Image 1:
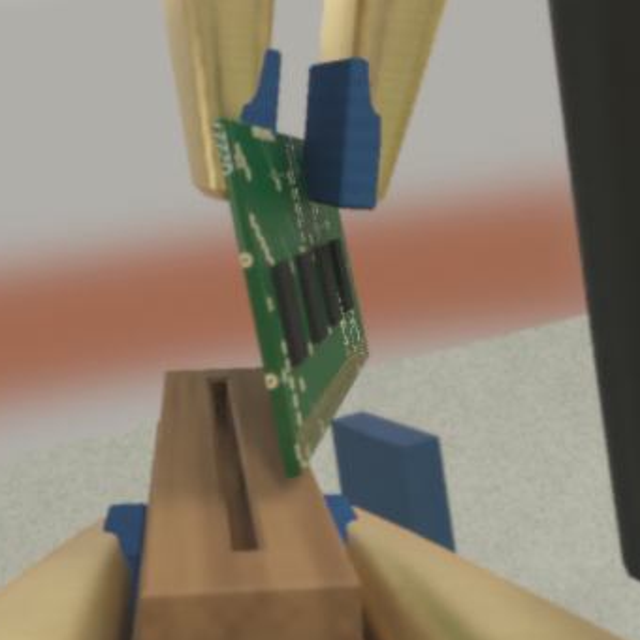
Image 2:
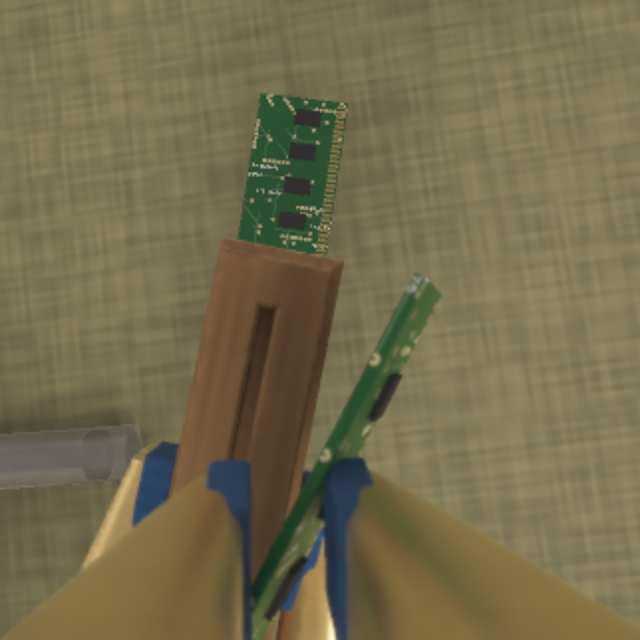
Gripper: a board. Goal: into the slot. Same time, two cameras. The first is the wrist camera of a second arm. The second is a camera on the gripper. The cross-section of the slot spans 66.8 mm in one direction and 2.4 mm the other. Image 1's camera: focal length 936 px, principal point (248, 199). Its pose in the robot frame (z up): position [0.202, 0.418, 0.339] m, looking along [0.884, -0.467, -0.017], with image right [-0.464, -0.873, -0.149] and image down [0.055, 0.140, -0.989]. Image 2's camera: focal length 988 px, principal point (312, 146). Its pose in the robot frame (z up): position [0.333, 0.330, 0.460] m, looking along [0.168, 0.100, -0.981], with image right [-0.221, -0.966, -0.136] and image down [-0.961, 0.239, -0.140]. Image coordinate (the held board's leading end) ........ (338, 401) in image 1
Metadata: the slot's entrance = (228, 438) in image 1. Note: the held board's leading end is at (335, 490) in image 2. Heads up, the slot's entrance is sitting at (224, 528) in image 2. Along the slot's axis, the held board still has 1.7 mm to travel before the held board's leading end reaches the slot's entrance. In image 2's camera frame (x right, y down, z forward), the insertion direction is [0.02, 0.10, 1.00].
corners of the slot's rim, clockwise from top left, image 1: (211, 379), (226, 378), (259, 545), (231, 546)
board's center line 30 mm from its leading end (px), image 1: (292, 180)
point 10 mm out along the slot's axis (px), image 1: (226, 357)
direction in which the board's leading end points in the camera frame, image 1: [0.20, 0.98, -0.03]
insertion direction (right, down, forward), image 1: [0.02, 1.00, 0.03]
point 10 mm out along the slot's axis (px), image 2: (216, 549)
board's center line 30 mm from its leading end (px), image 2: (296, 524)
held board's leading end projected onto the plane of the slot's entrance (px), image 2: (335, 487)
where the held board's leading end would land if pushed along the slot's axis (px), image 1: (338, 414)

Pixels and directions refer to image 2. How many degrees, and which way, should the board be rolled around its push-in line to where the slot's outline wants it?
17° counterclockwise.

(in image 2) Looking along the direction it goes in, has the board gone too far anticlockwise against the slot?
No

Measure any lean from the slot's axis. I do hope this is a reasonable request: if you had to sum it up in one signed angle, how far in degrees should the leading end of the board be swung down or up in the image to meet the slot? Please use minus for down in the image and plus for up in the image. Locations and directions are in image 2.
+6°

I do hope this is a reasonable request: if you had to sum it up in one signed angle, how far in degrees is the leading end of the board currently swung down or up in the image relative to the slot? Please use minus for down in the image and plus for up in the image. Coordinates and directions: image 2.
-6°

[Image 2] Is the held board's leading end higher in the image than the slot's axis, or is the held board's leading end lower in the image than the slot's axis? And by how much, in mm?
higher, 6 mm

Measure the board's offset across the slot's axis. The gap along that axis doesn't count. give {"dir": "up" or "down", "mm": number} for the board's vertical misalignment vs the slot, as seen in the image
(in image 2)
{"dir": "up", "mm": 6}

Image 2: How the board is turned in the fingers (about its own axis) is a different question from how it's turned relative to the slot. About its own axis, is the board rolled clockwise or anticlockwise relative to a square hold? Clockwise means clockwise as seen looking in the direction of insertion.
clockwise

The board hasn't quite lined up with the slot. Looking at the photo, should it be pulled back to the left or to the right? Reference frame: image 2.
It should be pulled back to the left.

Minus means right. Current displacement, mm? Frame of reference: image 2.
-17 mm

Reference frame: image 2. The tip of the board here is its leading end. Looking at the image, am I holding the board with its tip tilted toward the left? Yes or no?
No

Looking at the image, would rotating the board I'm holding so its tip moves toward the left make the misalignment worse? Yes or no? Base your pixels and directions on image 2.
No

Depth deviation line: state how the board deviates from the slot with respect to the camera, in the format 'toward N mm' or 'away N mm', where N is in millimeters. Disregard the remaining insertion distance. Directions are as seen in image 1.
away 11 mm

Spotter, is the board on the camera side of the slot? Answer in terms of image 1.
No
